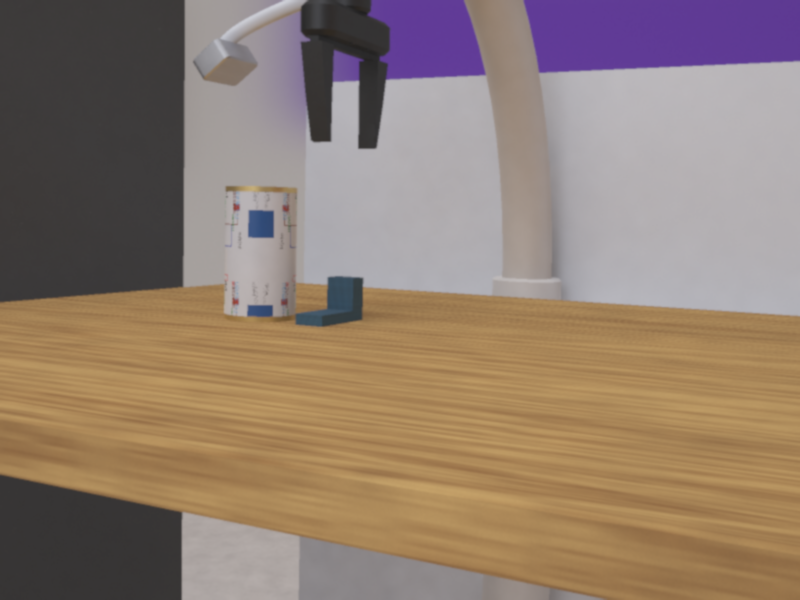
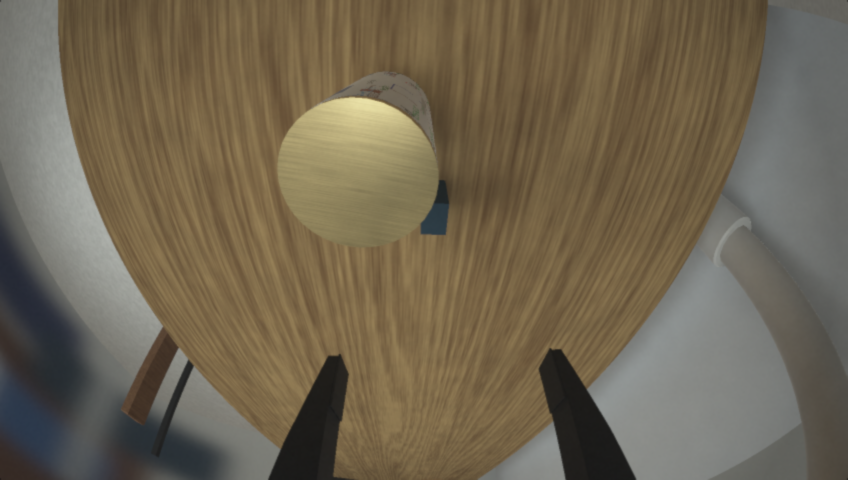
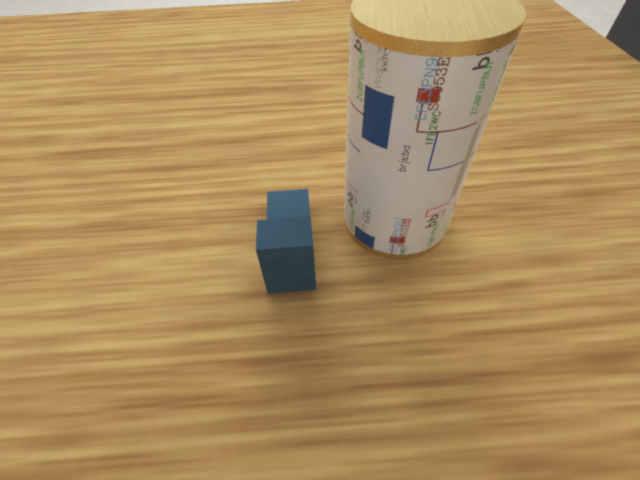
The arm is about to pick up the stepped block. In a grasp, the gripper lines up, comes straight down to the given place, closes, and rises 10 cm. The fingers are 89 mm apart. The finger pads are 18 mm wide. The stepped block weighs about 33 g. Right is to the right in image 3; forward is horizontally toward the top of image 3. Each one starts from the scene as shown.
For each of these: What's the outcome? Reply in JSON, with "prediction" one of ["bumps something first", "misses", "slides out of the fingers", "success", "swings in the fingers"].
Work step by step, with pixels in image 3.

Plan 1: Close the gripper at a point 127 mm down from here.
Open fingertips: (285, 181) and (300, 319)
Their height above the table: 35 mm
Way in: clear.
The fingers overlap it by 5 mm from their tips.
Width at the pads: 19 mm
Once gripped, the pads press on it head-on.
Weight: about 33 g
Center of mass: (288, 242), 16 mm horizontally from the middle of where it's gripped
The pads can hold that.
Answer: {"prediction": "success"}

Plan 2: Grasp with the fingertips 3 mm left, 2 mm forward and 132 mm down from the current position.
Open fingertips: (281, 185) and (293, 320)
Their height above the table: 30 mm
Way in: clear.
The fingers overlap it by 10 mm from their tips.
Width at the pads: 19 mm
Once gripped, the pads press on it head-on.
Weight: about 33 g
Center of mass: (288, 242), 15 mm horizontally from the middle of where it's gripped
The pads can hold that.
Answer: {"prediction": "success"}
